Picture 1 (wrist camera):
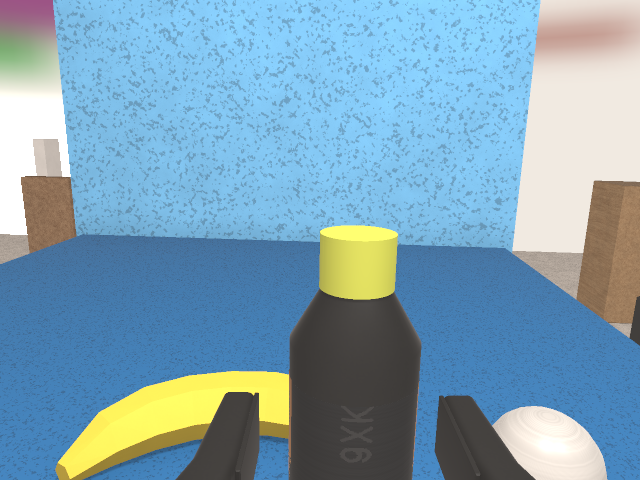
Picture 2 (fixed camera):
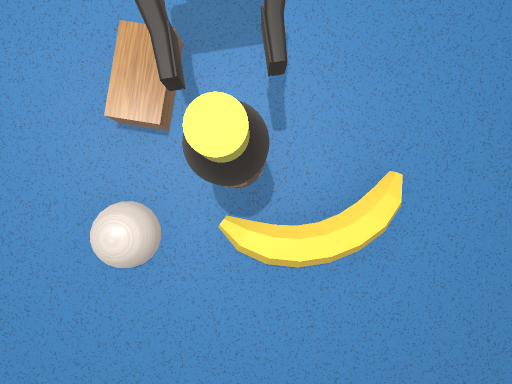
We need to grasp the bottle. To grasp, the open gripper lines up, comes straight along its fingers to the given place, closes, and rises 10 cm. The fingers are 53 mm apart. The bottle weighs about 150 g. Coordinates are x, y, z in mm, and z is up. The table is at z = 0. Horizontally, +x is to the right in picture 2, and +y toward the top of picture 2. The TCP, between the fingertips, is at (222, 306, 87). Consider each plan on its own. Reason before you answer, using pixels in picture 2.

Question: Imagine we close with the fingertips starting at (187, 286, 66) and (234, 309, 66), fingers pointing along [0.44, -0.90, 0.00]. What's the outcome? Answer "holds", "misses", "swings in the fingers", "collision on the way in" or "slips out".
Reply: Open fingertips: (176, 118) and (247, 84)
Their height above the table: 66 mm
Way in: clear.
Between the pads: nothing. They close 10 mm short of it.
Answer: misses

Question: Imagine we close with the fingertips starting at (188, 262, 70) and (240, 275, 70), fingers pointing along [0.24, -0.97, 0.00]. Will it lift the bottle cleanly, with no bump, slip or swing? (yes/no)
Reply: Open fingertips: (176, 153) and (254, 134)
Their height above the table: 70 mm
Way in: a finger hits the bottle at (251, 114).
Answer: no
